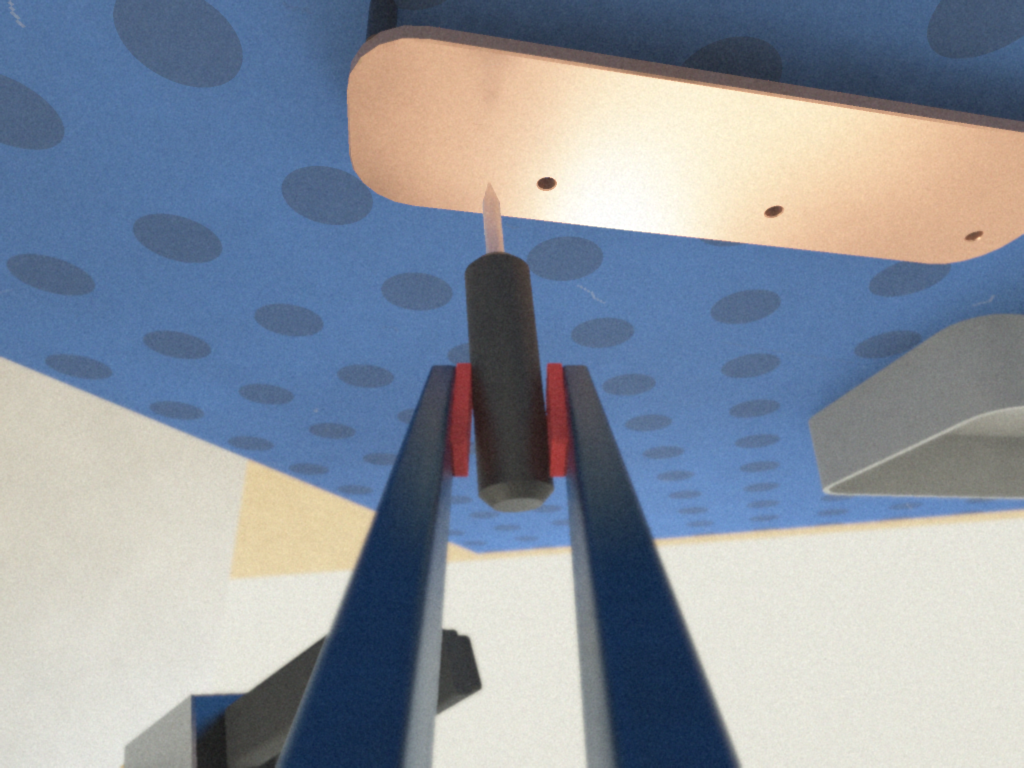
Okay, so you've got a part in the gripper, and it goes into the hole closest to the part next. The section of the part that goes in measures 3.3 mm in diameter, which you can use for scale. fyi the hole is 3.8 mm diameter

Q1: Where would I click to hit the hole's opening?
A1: (546, 184)
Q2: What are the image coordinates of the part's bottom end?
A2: (489, 183)
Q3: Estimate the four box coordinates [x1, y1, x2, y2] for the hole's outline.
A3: [537, 177, 555, 190]
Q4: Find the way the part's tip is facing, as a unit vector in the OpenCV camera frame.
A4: [-0.08, -0.90, 0.43]
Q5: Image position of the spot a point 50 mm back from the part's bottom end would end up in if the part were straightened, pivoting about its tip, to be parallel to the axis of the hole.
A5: (489, 431)
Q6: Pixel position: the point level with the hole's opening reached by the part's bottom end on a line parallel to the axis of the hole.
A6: (489, 145)
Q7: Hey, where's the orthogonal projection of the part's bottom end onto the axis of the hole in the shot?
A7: (548, 220)
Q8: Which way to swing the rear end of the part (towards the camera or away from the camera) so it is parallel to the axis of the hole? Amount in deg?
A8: away, 2 degrees
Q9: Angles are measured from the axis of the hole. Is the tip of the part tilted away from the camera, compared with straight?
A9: Yes
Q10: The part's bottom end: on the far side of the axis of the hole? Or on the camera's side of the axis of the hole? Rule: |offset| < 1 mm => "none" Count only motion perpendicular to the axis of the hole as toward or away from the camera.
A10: camera's side
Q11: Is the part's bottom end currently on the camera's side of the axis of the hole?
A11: yes
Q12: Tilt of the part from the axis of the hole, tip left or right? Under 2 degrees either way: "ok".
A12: left
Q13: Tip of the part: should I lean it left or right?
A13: Right.
